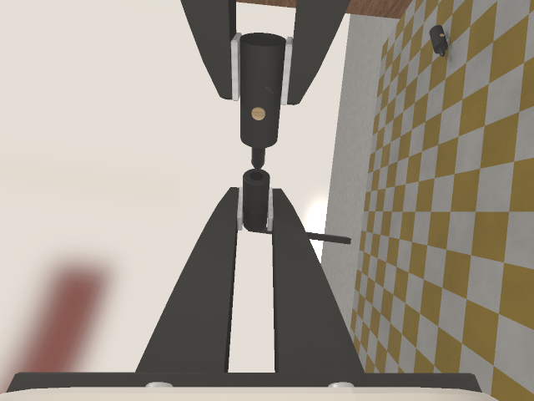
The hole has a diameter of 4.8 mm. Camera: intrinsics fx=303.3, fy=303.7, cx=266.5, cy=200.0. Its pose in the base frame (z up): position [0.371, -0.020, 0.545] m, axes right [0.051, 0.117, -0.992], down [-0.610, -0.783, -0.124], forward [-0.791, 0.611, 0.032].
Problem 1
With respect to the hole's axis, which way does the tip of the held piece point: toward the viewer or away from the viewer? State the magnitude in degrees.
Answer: 1° away
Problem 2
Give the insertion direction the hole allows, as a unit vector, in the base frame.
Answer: [-0.98, -0.18, -0.02]
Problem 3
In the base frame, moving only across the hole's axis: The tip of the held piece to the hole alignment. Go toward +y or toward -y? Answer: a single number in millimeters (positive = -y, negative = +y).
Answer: 2.6
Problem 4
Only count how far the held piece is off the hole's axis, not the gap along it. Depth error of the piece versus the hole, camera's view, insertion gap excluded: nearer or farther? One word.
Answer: farther
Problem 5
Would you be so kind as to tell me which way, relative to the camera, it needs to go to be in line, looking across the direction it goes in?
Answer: Toward the camera
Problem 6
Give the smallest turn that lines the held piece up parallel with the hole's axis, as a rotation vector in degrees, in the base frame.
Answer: [0, 0, 1]
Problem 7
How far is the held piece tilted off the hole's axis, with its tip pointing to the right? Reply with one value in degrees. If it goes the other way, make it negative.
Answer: 0
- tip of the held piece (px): (257, 168)
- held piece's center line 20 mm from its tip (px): (260, 114)
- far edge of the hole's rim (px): (256, 171)
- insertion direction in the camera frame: [-0.05, 0.74, 0.67]
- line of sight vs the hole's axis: 53°
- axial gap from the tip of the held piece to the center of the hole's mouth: 1.3 mm
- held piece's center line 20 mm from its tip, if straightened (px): (259, 114)
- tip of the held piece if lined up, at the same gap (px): (256, 172)
